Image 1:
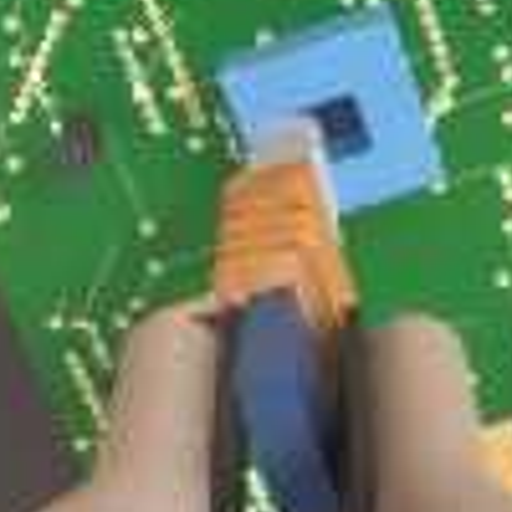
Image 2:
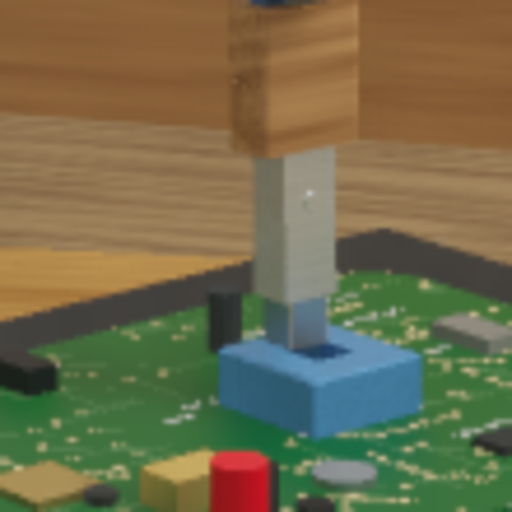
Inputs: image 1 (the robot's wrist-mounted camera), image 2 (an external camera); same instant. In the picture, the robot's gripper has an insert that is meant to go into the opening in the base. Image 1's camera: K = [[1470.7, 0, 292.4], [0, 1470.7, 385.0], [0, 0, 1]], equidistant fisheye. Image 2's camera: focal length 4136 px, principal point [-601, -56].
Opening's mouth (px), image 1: [333, 131]
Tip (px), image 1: [292, 146]
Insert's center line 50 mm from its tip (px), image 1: [292, 417]
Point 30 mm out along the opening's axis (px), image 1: [344, 263]
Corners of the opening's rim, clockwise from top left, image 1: [292, 112], [353, 91], [374, 149], [314, 169]
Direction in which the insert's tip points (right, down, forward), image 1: [0.00, -0.48, 0.88]
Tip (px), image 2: [295, 341]
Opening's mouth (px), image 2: [319, 350]
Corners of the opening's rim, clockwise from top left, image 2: [282, 349], [320, 339], [355, 351], [317, 361]
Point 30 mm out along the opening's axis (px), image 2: [318, 105]
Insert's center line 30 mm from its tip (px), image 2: [293, 97]
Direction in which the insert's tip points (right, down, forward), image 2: [0.05, 0.98, 0.21]
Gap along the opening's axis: 0 mm
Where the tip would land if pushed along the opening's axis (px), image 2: [295, 342]
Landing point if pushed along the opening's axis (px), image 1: [292, 145]
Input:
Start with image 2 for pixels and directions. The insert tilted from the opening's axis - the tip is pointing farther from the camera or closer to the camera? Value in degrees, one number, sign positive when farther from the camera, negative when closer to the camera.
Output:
0
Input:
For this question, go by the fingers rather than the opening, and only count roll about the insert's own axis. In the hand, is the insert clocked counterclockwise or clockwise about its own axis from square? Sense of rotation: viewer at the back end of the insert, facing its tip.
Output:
Counterclockwise
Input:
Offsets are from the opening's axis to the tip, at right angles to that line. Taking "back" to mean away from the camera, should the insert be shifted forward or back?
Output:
forward
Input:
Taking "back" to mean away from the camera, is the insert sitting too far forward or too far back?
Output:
too far back
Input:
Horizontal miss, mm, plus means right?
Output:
-3 mm
